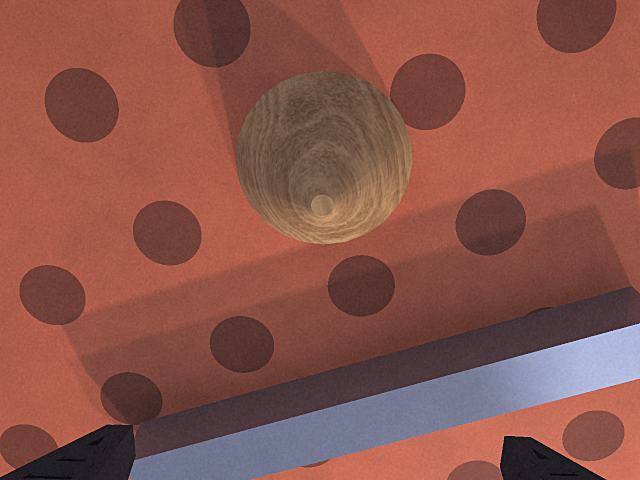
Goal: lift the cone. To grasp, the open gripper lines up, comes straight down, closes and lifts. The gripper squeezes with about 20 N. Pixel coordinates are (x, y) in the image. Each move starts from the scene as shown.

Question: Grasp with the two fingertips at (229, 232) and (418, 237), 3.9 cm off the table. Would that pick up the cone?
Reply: No.

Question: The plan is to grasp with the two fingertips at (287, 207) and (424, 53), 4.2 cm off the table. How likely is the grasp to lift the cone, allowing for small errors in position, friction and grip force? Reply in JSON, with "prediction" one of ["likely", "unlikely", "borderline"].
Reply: {"prediction": "borderline"}
